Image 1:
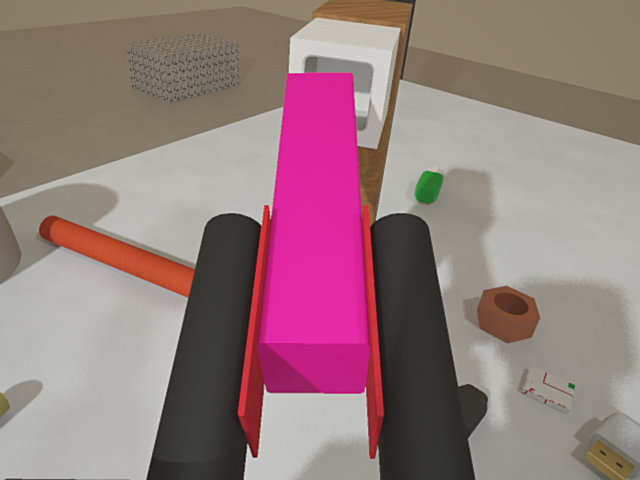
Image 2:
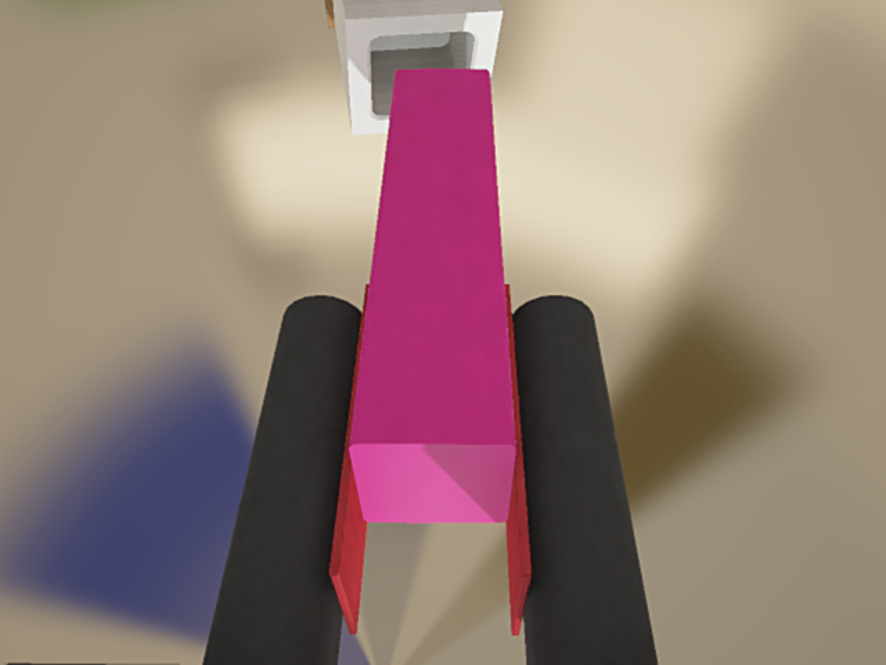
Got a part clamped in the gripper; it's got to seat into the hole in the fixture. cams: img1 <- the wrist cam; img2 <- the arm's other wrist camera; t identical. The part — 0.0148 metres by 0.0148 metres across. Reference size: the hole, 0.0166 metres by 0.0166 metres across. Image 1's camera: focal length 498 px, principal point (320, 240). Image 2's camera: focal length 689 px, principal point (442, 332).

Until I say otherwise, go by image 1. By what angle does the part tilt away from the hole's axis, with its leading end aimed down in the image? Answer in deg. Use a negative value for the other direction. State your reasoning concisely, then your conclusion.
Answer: Leading end at (320, 102)
50 mm back along its center line: (316, 272)
If it were straight, that would be at (253, 203)
The difference has a component of 71.9 px down in the image
At about 5.43 px/mm, that's 71.9 / 5.43 = 13.2 mm
Its tail end leans asin(13.2 / 50) = 15° that way, so its leading end points up in the image
Final answer: -15

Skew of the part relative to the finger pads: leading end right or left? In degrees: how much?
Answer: 0°

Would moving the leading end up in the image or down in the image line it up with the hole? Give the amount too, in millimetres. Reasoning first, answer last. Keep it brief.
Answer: Leading end at (320, 102), hole at (335, 95)
Gap along the axis ≈ 7.5 mm
Pushed straight in, it lands at (326, 92)
Its miss has a component of 2.3 px up in the image
Scale that way ≈ 4.12 px/mm
Offset = 2.3 / 4.12 = 0.6 mm
Final answer: Down, 0.6 mm

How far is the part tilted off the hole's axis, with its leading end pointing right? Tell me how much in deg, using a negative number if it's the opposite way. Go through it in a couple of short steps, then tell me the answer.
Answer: Leading end at (320, 102)
50 mm back along its center line: (316, 272)
If it were straight, that would be at (253, 203)
The difference has a component of 56.3 px right
At about 6.27 px/mm, that's 56.3 / 6.27 = 9.0 mm
Its tail end leans asin(9.0 / 50) = 10° that way, so its leading end points left
Final answer: -10

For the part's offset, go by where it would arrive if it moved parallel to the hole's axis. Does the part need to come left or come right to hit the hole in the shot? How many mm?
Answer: Right, 2.2 mm

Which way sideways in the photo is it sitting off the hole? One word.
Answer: left

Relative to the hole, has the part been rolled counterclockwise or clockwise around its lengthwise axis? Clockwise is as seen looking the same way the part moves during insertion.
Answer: Counterclockwise

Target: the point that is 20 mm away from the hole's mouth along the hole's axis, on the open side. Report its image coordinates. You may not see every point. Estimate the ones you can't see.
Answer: (319, 123)

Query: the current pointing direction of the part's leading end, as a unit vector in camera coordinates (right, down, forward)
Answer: [0.01, -0.74, 0.67]

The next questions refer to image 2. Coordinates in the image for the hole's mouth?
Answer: (421, 78)

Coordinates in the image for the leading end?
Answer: (443, 112)

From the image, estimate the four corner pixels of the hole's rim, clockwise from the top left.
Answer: (370, 38), (476, 32), (465, 111), (372, 118)

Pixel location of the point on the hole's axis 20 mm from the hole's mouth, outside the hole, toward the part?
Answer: (442, 172)

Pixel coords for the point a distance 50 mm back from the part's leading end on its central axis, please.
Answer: (437, 348)

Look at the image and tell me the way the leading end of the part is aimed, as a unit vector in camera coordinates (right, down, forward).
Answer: [0.01, -0.74, 0.67]

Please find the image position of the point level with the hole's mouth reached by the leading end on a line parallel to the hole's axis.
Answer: (435, 78)
